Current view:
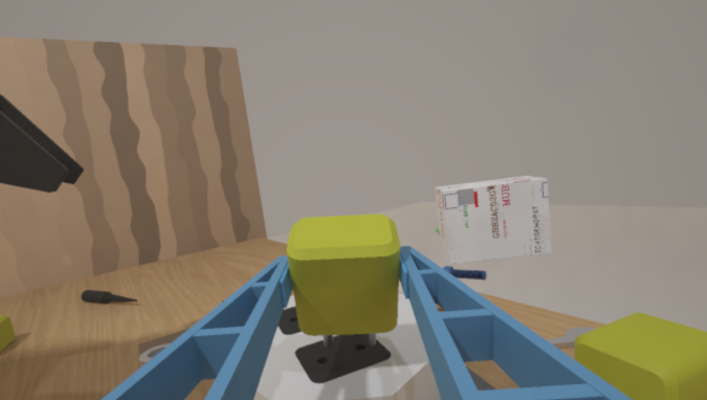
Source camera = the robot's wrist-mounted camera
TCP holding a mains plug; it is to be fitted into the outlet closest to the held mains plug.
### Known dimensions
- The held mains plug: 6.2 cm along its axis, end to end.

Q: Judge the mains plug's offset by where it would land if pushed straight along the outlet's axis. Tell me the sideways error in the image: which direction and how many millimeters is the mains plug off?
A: Right, 4.2 mm

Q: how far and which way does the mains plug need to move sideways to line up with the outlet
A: 4.2 mm left

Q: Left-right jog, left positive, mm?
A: 4.2 mm

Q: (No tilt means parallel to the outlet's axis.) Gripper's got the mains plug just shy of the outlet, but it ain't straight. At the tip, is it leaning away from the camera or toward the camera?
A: Away

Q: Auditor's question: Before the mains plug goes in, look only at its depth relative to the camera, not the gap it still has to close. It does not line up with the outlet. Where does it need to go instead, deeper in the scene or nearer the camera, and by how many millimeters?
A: Deeper in the scene, 3.2 mm

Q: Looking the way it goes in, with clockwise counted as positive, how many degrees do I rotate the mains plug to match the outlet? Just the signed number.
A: -25

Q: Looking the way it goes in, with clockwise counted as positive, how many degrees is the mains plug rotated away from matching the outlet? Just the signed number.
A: +25

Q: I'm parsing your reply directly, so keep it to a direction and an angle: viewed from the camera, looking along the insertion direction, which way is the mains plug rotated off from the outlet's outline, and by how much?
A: clockwise 25°
